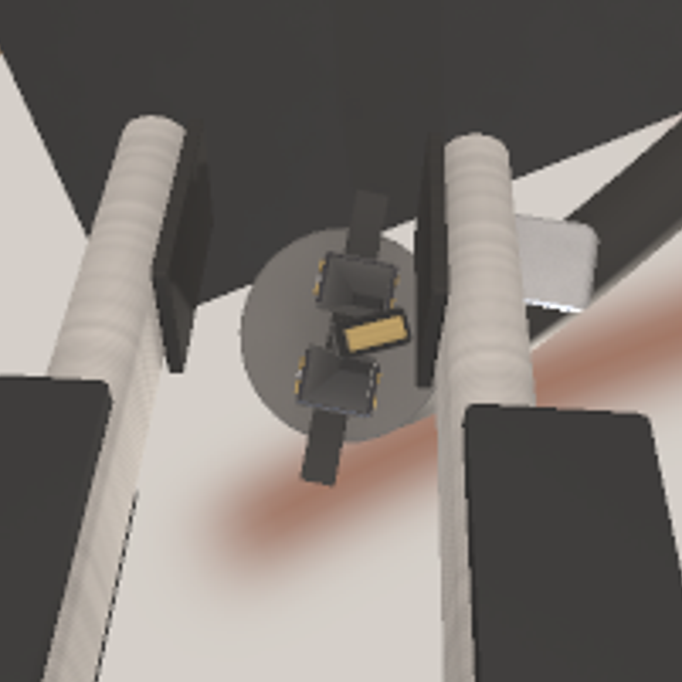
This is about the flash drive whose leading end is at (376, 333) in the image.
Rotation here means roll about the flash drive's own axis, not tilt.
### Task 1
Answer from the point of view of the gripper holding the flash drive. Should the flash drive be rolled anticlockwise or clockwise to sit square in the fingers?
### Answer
anticlockwise

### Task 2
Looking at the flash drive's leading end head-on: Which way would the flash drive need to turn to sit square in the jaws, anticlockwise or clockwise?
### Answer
clockwise
